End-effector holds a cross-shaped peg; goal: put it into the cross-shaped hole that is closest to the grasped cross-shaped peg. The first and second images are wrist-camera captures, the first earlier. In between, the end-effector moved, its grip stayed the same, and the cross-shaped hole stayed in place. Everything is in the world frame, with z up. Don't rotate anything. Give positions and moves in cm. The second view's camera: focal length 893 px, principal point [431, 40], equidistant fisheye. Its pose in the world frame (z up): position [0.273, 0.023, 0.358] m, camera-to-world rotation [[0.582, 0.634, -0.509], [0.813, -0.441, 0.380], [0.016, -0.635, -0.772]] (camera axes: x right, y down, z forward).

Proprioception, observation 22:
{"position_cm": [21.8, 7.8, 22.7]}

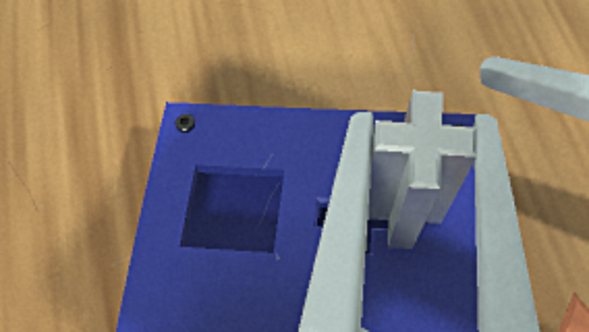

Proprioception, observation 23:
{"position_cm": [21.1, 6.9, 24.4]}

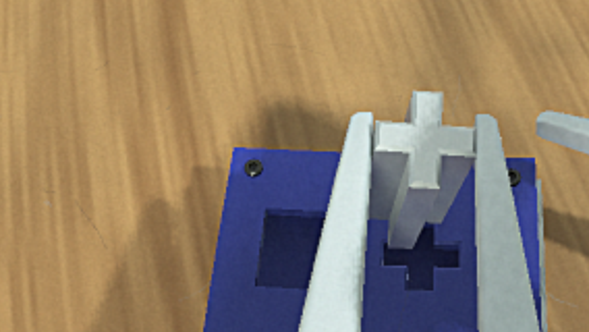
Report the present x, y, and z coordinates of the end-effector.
[21.1, 6.9, 24.4]
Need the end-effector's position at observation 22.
[21.8, 7.8, 22.7]
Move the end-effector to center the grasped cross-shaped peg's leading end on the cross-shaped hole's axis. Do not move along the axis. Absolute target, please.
[21.3, 7.2, 24.4]
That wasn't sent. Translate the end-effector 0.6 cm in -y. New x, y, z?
[21.1, 6.3, 24.4]
